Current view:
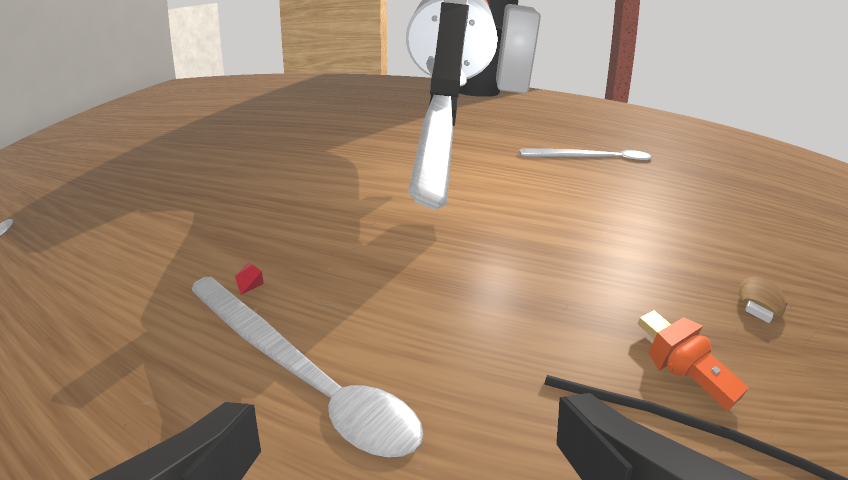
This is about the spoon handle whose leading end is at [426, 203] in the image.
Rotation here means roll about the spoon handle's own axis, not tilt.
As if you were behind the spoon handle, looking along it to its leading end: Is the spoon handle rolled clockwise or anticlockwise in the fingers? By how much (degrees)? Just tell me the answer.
20 degrees anticlockwise
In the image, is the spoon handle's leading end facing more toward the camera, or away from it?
Toward
